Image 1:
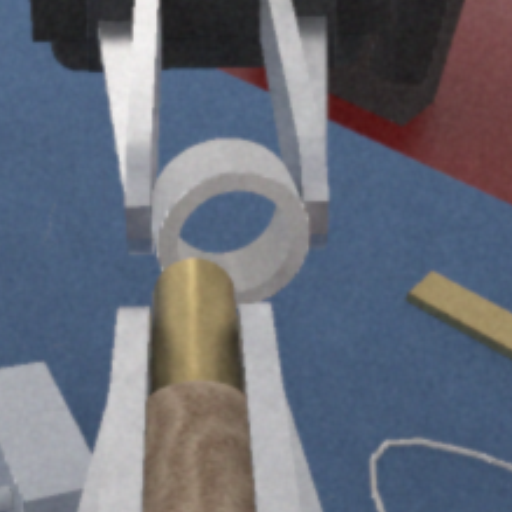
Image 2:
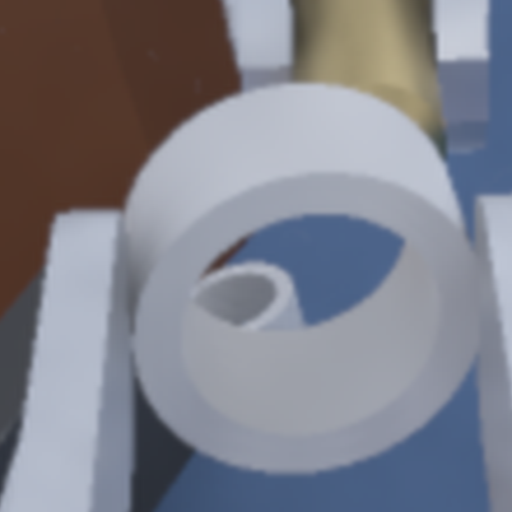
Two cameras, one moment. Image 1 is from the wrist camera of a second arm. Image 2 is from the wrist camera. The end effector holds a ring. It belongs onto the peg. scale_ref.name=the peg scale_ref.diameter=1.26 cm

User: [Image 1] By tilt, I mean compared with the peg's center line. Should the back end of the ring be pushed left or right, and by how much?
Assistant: Right, 7.0°
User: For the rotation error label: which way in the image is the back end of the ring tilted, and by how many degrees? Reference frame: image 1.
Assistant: Left, 7.0°
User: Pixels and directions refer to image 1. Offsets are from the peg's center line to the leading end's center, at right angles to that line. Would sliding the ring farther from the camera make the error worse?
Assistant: No
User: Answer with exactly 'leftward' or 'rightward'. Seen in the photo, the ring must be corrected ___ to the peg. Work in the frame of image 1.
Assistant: leftward
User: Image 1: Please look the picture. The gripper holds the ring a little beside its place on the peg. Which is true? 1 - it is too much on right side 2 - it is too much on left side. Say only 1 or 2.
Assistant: 1
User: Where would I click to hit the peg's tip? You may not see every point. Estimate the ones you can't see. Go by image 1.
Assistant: (194, 286)
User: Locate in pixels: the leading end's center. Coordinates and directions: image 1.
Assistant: (234, 242)
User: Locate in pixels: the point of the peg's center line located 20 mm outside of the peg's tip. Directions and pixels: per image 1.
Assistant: (192, 220)
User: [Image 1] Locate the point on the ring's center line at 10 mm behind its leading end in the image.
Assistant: (224, 211)
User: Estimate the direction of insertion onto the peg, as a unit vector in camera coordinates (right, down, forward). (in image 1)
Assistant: [0.04, 0.31, -0.95]
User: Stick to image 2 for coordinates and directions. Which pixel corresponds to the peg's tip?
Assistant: (371, 163)
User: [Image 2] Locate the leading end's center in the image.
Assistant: (288, 227)
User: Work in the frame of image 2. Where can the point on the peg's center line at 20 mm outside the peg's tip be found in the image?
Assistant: (384, 318)
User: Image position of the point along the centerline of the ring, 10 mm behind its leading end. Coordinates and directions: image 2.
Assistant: (307, 307)
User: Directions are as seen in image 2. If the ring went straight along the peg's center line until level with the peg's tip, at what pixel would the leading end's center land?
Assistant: (287, 152)
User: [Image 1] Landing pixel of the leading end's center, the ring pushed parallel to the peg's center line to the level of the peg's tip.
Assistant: (237, 277)
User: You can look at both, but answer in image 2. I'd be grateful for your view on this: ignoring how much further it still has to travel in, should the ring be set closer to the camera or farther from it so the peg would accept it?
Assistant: farther
